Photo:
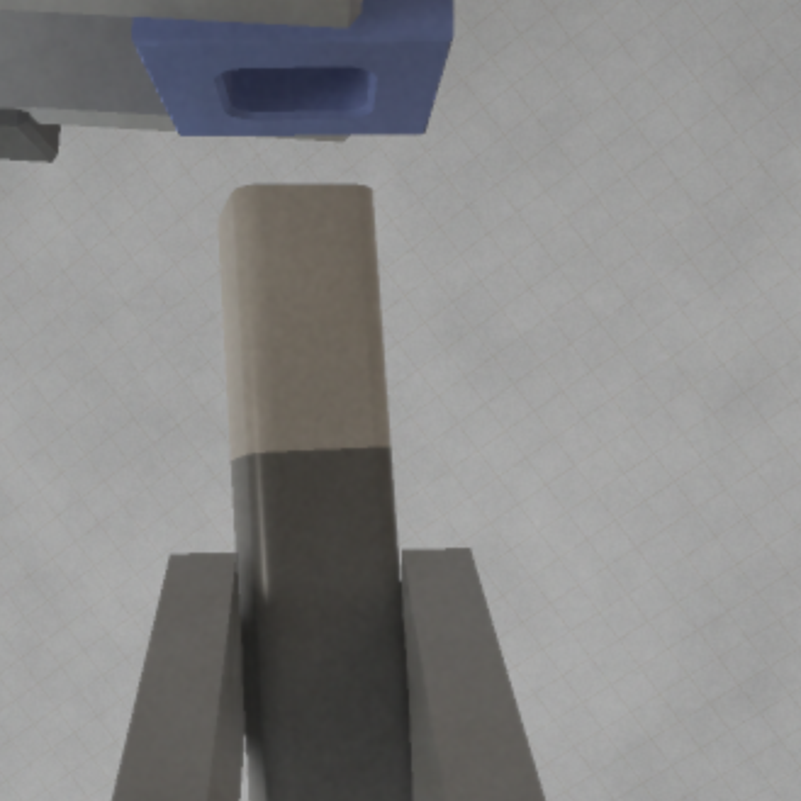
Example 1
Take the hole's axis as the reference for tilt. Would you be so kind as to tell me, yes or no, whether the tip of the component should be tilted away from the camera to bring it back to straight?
No
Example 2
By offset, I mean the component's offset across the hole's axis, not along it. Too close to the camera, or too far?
Too close.
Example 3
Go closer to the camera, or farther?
Farther.
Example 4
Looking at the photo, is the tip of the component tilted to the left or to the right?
To the left.
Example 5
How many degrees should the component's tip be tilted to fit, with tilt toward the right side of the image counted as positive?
4°
